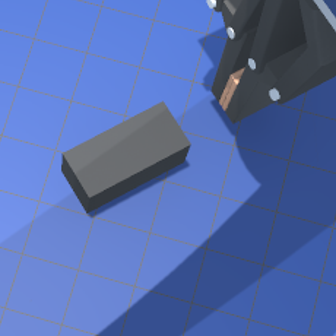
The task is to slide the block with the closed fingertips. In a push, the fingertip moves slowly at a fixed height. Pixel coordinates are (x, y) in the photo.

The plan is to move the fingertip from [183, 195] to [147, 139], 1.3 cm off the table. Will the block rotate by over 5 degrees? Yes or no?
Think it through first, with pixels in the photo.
In the photo, it goes mostly up.
The center of mass is at [124, 157].
The push's line passes right of the center of mass.
Pushing up, right of the center of mass, turns it counterclockwise.
Answer: Yes
